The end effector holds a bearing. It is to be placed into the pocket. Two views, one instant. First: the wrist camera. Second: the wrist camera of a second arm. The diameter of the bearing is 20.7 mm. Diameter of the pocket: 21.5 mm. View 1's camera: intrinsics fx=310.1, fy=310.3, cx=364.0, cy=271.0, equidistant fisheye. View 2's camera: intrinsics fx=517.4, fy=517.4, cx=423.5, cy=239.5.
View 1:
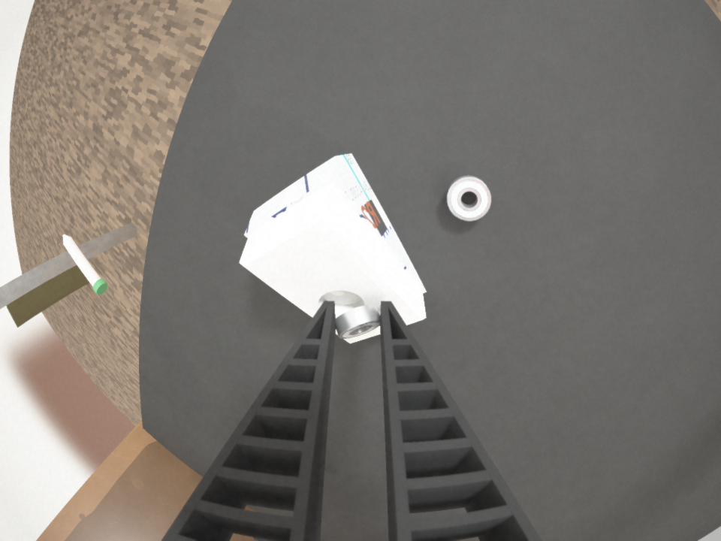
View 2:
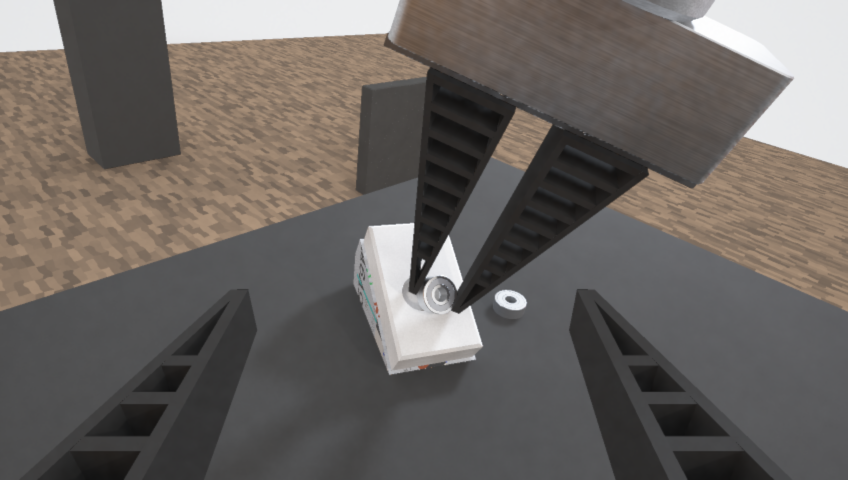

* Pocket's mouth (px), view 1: (341, 304)
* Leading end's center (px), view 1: (355, 315)
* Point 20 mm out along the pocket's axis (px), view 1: (339, 342)
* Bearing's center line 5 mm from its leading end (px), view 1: (358, 325)
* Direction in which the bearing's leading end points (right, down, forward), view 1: [-0.34, -0.86, 0.38]
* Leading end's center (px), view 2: (434, 294)
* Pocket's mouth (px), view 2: (421, 292)
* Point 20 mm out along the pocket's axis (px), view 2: (431, 276)
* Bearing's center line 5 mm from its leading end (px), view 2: (438, 294)
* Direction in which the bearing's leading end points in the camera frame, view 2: [-0.46, 0.10, 0.88]
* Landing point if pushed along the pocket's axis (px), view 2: (431, 298)
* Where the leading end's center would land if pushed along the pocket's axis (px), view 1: (355, 305)

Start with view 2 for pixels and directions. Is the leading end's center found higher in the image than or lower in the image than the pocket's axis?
Lower

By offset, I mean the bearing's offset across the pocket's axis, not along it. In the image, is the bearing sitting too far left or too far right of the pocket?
Right

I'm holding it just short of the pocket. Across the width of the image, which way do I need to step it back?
To the left.

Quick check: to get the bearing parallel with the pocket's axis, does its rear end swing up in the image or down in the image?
Up

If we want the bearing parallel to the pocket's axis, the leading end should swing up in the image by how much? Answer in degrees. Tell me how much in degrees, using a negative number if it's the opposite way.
-22

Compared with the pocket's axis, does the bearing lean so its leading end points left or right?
Left

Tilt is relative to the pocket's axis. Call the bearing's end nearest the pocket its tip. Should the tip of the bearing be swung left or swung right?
It should be swung right.
